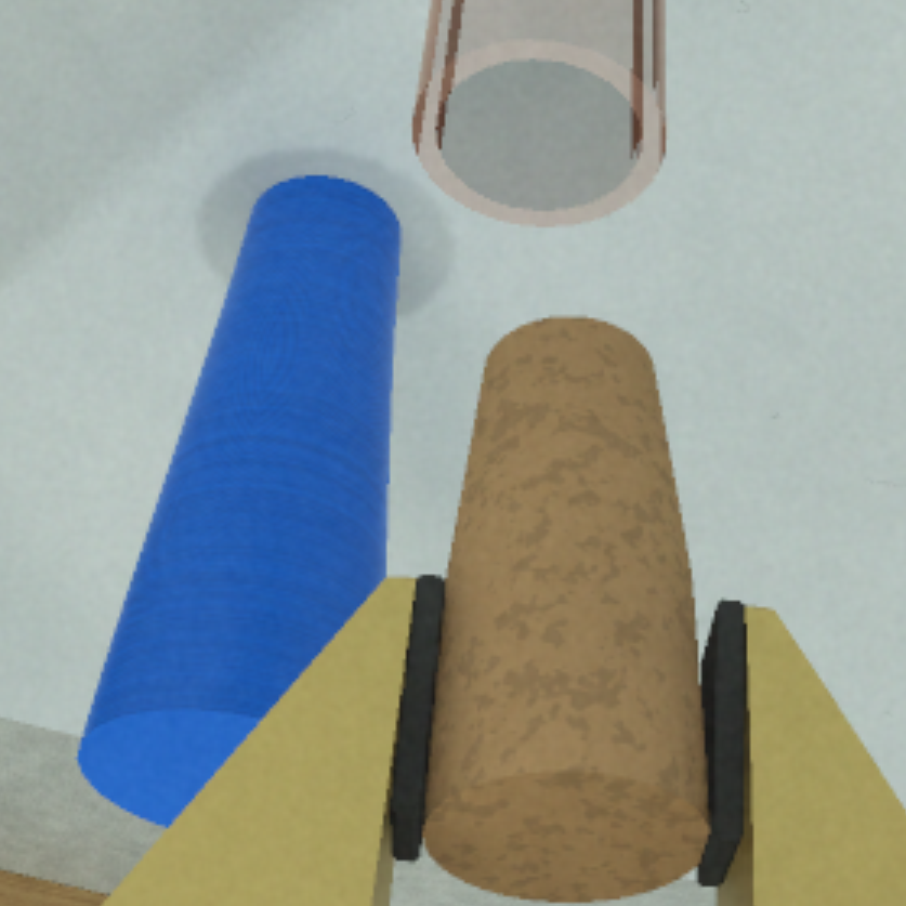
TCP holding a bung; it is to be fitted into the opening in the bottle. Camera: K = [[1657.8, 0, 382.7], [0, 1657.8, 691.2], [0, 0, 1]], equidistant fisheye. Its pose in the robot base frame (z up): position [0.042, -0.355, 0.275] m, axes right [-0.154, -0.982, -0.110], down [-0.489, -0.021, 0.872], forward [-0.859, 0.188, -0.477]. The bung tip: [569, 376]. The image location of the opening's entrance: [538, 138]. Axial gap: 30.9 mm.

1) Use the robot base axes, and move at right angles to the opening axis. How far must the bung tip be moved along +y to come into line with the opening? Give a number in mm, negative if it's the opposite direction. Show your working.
Move right ≈ -4.3 mm, along [-0.12, -0.99, 0.00]
Move farther from the camera ≈ -0.1 mm, along [-0.99, 0.12, 0.00]
y: -4.3 × -0.99 + -0.1 × 0.12 = 4.2 mm
Answer: 4.2
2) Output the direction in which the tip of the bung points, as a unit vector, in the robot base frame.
[-0.05, 0.05, -1.00]
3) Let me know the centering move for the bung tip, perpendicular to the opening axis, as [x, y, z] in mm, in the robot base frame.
[0.6, 4.2, 0.0]
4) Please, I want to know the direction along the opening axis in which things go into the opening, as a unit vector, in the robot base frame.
[0.00, 0.00, -1.00]
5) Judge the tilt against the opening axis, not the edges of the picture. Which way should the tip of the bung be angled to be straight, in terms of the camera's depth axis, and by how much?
Toward the camera, 3°
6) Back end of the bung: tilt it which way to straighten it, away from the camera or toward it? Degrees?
Away from the camera, 3°
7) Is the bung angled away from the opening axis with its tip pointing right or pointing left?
left
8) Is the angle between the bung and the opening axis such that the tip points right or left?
left
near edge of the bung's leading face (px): [574, 316]
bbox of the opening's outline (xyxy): [435, 59, 641, 210]
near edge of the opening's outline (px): [542, 59]
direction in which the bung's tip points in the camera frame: [0.07, -0.85, 0.53]
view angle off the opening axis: 42°
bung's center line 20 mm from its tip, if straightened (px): [557, 566]
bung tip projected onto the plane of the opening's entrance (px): [581, 141]
